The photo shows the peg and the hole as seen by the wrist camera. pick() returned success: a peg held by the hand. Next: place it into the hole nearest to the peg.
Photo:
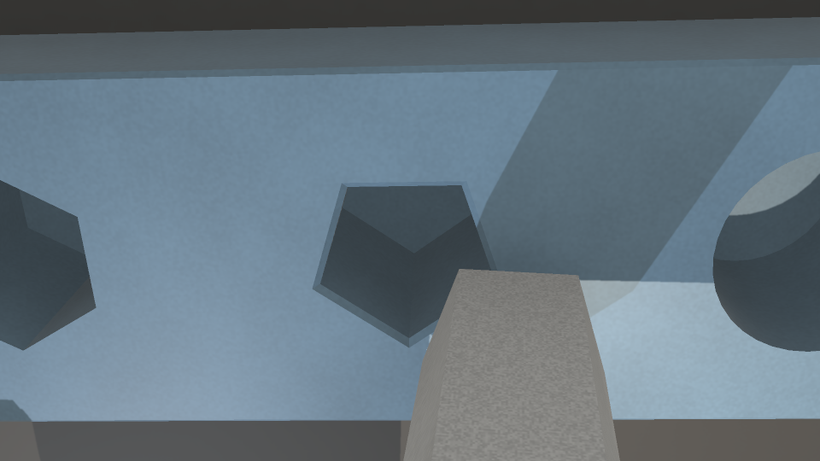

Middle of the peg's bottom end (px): [514, 341]
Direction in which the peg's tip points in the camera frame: [0.12, -0.41, 0.90]
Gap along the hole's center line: 8.3 mm
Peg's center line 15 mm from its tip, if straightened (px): [524, 399]
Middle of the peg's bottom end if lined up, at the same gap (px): [404, 284]
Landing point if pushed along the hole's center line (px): [509, 314]

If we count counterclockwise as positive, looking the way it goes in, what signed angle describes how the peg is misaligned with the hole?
-2°

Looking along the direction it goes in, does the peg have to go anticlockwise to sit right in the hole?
Yes

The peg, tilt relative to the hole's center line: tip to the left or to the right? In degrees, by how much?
Right, 5°

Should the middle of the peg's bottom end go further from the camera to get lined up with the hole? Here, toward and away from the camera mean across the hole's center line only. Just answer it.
No

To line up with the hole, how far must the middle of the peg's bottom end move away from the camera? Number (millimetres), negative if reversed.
-10.7

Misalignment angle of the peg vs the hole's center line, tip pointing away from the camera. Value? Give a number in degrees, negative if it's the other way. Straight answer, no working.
-1
